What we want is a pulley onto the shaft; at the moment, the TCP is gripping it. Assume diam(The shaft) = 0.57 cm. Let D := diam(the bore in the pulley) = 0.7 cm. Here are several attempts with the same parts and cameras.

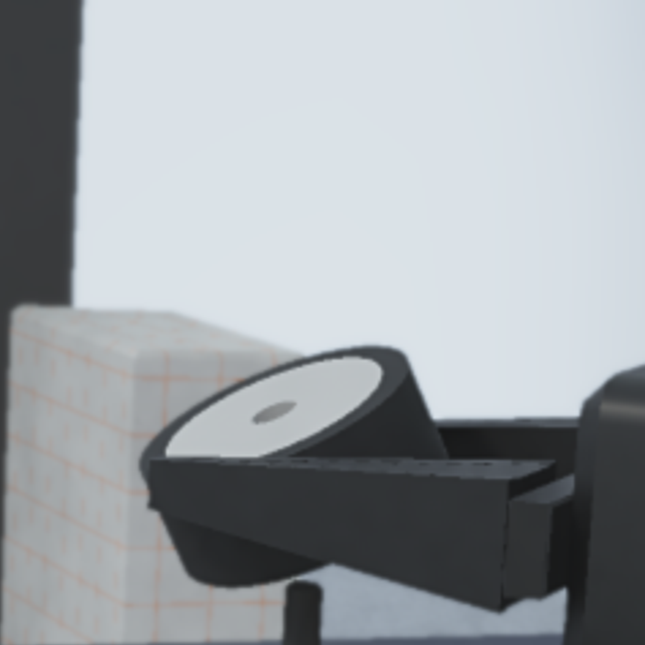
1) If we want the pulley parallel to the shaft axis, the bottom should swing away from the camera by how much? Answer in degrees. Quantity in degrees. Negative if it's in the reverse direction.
-12.5
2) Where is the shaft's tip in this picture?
[304, 582]
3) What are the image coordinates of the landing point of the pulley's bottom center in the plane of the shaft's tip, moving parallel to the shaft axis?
[315, 583]

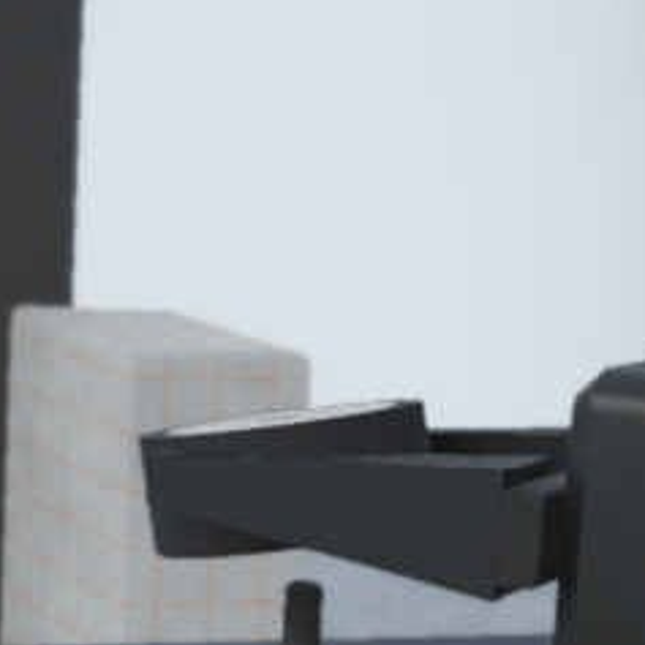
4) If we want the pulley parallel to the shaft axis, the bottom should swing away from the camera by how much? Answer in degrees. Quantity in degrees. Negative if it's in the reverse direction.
+4.2
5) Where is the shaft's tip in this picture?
[304, 582]
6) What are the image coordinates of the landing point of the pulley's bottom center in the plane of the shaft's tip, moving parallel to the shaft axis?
[295, 581]

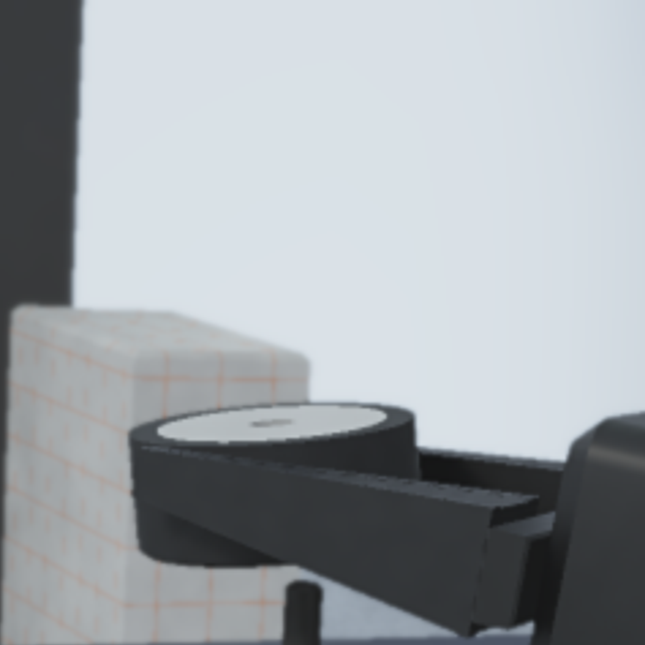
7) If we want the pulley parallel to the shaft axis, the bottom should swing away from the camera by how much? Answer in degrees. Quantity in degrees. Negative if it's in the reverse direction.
-0.9
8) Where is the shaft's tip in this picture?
[304, 582]
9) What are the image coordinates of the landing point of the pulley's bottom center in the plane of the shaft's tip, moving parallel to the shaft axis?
[279, 578]
